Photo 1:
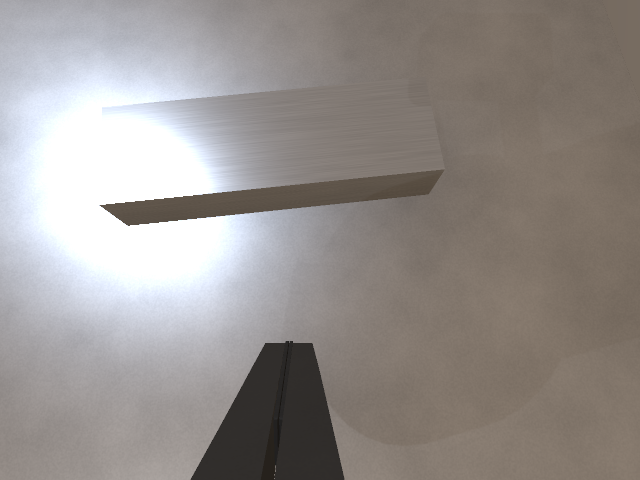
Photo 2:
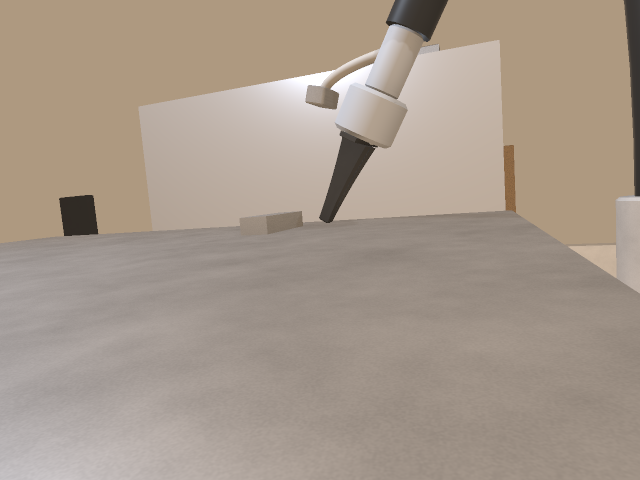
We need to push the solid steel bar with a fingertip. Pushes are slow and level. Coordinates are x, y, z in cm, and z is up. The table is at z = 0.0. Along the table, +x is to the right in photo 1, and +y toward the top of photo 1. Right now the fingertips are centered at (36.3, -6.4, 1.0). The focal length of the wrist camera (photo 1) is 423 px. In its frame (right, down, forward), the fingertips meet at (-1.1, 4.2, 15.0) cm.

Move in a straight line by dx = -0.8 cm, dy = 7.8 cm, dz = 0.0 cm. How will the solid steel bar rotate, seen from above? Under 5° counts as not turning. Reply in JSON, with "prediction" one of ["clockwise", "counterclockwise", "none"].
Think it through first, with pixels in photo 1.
The push goes from (289, 359) to (274, 159).
In photo 1, it goes mostly up.
The center of mass is at (273, 152).
The push's line passes through the center of mass.
Pushing up, through the center of mass, slides it with almost no turn.
Answer: {"prediction": "none"}

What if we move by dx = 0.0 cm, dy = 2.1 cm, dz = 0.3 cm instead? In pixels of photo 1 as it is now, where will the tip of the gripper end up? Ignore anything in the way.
(290, 299)

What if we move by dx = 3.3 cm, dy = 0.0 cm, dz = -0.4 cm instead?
(381, 359)

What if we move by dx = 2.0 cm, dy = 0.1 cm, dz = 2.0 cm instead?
(351, 354)

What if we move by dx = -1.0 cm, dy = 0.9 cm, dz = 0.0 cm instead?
(261, 334)

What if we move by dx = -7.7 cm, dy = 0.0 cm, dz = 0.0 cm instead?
(72, 359)
